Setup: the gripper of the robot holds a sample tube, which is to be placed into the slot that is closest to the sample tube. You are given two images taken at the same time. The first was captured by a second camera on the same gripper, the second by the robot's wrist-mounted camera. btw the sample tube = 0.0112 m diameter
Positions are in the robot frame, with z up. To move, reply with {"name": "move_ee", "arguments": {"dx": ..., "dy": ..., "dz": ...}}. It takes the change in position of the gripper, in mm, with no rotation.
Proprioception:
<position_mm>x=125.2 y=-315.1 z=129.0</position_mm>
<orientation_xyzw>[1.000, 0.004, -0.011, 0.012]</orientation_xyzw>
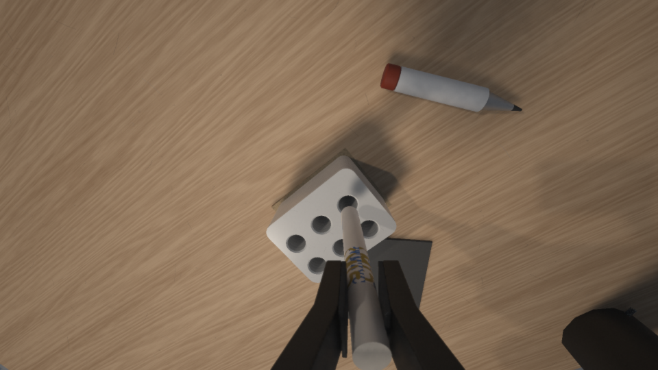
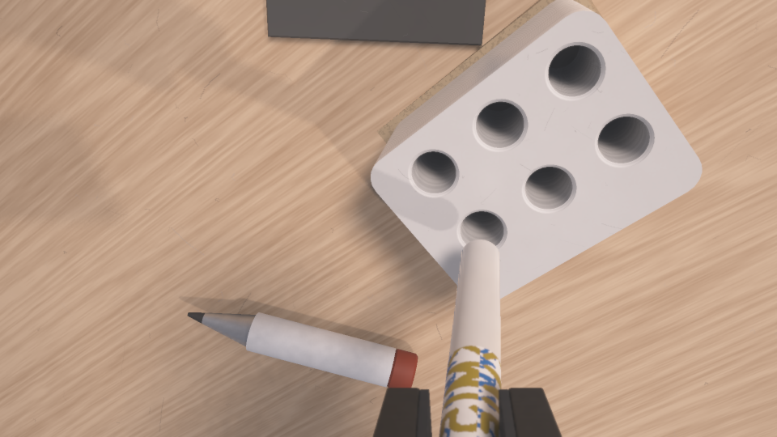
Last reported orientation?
[1.000, 0.004, -0.011, 0.012]

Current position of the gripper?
x=125.2 y=-315.1 z=129.0

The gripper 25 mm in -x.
{"name": "move_ee", "arguments": {"dx": -25.0, "dy": 0.0, "dz": 0.0}}
